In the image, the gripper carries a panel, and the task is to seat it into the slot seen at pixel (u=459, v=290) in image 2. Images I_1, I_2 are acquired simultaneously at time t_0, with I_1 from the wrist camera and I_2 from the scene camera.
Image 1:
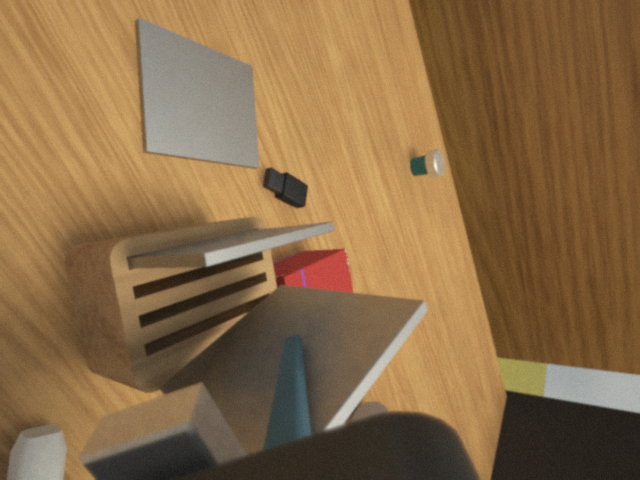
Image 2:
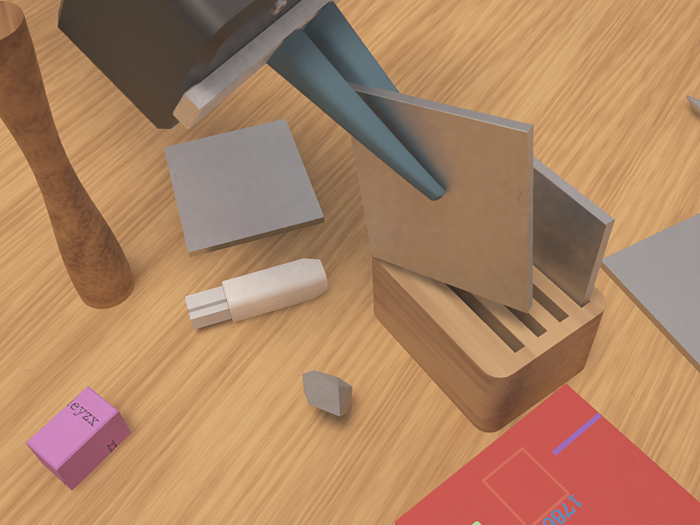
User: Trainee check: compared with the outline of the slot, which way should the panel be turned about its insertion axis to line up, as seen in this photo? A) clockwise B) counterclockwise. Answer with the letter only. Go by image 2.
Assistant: A
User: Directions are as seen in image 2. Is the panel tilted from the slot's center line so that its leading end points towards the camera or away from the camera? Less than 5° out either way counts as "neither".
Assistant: towards
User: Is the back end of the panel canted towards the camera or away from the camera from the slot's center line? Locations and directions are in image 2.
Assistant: away
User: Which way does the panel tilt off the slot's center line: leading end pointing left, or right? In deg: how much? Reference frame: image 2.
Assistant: right, 7°
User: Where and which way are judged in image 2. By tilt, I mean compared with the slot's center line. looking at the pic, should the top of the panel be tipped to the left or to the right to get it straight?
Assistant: right
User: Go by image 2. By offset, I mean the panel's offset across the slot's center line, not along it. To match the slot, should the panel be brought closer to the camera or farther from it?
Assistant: Farther
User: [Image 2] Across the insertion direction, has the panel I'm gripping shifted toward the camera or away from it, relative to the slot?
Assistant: It has shifted toward the camera.
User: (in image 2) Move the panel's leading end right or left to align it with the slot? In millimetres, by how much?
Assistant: right, 4.1 mm
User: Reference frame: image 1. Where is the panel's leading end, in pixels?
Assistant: (229, 333)
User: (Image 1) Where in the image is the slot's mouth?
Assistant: (217, 319)
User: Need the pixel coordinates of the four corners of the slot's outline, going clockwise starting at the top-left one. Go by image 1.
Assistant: (144, 344), (269, 292), (270, 302), (146, 356)
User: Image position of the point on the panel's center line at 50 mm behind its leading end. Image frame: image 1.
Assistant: (320, 363)
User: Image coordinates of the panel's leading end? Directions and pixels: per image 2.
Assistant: (448, 280)
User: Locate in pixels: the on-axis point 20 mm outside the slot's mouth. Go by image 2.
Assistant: (463, 252)
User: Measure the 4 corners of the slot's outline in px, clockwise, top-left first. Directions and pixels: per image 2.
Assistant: (400, 240), (410, 234), (525, 346), (515, 353)
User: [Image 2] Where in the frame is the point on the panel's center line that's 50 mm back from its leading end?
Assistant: (436, 156)
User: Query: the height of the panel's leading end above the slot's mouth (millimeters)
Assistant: 7.5 mm
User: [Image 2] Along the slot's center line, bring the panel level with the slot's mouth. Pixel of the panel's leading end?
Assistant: (446, 293)
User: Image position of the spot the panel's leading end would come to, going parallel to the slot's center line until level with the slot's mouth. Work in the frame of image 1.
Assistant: (216, 332)
